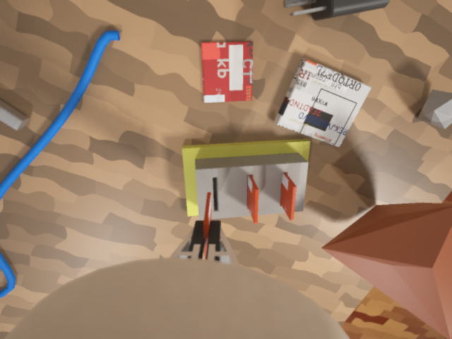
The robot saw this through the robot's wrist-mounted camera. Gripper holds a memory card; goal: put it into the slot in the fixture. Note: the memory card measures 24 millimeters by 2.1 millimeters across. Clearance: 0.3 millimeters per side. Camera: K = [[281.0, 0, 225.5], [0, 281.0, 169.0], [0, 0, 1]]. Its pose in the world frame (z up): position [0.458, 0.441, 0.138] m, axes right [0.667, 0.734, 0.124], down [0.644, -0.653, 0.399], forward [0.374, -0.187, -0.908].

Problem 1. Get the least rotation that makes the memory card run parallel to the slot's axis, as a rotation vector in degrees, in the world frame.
[-6, 4, 0]

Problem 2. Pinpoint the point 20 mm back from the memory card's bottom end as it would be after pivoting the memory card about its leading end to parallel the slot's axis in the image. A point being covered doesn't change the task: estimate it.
[212, 229]

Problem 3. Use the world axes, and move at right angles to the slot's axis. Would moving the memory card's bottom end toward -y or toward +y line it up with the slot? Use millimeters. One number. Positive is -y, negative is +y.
-3.9

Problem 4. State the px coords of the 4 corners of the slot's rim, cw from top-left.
[212, 177], [216, 177], [218, 210], [214, 210]

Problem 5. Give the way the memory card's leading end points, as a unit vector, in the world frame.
[0.08, 0.10, -0.99]

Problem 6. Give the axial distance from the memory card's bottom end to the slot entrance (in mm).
17.3 mm

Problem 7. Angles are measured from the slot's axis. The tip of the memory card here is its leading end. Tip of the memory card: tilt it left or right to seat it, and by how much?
Left by 7.1°

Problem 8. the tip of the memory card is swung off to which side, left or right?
right

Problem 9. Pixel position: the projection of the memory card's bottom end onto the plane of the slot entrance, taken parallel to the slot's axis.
[207, 195]

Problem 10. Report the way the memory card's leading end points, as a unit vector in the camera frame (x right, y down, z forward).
[0.00, -0.41, 0.91]

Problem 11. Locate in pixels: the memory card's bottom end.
[209, 209]

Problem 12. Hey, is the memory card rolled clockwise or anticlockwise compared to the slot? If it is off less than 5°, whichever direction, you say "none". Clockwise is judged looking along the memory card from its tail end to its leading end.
none

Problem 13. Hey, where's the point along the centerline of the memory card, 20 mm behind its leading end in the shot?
[207, 229]

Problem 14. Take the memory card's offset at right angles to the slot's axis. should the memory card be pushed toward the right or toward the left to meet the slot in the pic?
toward the right

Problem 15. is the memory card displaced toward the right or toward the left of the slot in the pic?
toward the left

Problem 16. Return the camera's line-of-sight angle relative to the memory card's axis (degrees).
32.4°

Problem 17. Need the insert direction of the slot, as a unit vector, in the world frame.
[0.00, 0.00, -1.00]

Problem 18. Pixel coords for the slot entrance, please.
[215, 194]
